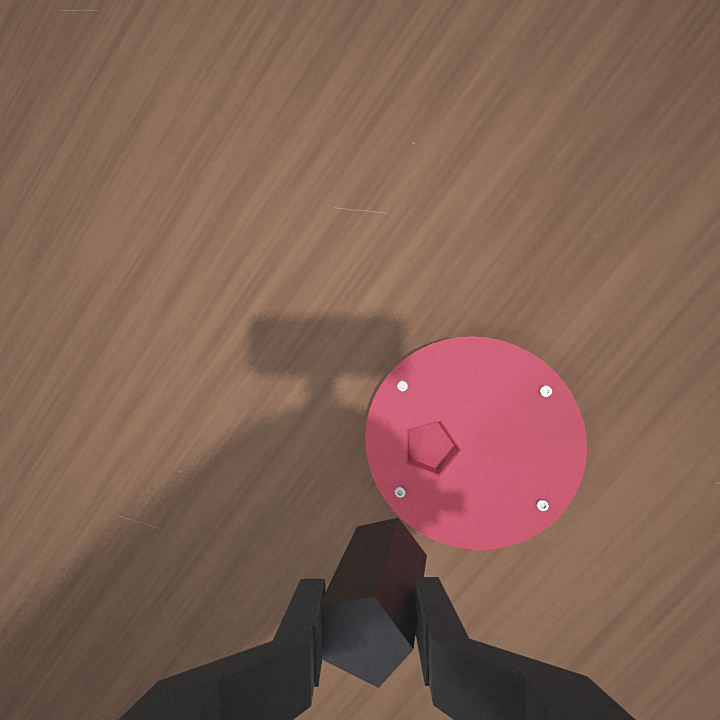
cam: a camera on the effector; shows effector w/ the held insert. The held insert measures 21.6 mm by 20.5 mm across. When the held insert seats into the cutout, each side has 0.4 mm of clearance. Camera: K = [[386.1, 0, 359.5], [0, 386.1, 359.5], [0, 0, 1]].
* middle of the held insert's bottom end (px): [388, 550]
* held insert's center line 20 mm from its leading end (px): [372, 600]
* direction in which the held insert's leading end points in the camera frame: [0.25, -0.13, 0.96]
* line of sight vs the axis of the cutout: 13.3°
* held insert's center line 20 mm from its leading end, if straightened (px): [377, 591]

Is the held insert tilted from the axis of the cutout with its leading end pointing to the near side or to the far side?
near side

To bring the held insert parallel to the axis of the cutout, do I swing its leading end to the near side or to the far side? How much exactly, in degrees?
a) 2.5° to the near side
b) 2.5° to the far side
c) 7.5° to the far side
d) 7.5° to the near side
c

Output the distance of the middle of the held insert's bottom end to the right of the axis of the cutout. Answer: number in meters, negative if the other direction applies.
-0.008

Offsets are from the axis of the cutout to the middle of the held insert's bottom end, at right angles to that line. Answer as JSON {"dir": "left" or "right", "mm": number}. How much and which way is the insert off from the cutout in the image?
{"dir": "left", "mm": 8}

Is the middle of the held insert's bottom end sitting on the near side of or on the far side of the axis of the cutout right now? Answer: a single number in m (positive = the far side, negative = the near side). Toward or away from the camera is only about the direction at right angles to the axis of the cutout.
0.020

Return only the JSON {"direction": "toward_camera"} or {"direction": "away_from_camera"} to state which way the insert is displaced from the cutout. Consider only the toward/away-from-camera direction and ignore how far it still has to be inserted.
{"direction": "away_from_camera"}

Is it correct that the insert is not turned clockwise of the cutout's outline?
Yes

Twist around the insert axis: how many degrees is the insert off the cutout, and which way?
2.4°, counterclockwise

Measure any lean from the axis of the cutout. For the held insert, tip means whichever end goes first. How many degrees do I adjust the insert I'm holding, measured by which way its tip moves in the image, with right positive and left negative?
-1.9°

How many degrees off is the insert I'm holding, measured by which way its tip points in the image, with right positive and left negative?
1.9°
